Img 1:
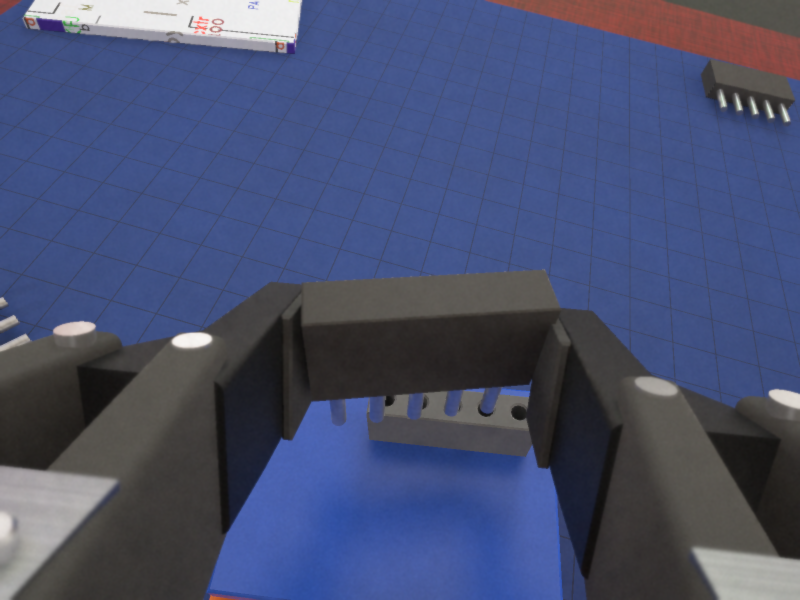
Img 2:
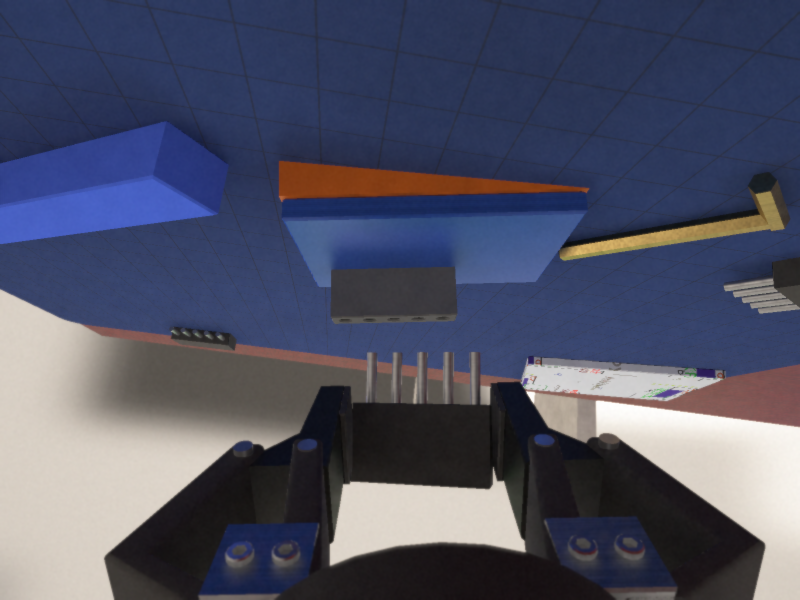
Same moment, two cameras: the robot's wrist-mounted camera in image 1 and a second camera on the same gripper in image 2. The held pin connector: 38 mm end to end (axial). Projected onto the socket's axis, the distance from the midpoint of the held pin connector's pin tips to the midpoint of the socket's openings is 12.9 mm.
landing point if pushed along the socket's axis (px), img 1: [413, 436]
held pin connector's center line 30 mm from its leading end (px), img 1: [426, 326]
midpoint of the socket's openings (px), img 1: [452, 405]
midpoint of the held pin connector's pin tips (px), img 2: [422, 352]
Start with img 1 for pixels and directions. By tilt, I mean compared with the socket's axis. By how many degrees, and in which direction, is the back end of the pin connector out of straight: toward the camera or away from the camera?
5°, away from the camera
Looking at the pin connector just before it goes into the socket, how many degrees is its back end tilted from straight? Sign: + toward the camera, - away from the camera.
-5°
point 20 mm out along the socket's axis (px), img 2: [395, 380]
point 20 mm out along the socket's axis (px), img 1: [459, 363]
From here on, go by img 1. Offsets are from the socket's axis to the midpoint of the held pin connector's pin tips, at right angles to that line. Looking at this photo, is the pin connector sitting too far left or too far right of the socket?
It's sitting too far left.
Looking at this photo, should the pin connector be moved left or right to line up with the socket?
It should be moved right.
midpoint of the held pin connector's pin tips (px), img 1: [414, 413]
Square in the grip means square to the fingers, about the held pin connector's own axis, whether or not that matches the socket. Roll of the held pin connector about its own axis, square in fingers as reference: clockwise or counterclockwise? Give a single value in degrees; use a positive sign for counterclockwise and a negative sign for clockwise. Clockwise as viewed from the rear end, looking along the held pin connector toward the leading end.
13
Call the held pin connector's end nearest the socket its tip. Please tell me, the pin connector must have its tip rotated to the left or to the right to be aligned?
To the right.
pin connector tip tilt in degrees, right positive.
-2
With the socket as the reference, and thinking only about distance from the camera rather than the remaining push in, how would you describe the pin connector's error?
Closer to the camera than the target
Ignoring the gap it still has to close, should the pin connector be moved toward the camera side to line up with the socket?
No
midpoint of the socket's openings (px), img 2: [394, 319]
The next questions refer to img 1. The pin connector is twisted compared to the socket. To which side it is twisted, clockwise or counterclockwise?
Counterclockwise
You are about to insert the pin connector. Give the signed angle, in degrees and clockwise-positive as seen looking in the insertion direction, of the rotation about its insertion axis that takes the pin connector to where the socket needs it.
+13°
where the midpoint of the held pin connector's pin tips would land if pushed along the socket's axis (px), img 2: [421, 311]
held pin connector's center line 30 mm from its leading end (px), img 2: [421, 454]
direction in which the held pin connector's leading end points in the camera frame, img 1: [-0.05, 0.65, 0.76]
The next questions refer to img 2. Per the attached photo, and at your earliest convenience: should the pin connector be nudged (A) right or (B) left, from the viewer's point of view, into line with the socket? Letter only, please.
B
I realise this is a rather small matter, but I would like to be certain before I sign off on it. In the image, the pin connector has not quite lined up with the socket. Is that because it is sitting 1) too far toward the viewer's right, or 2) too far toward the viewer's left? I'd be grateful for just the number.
1
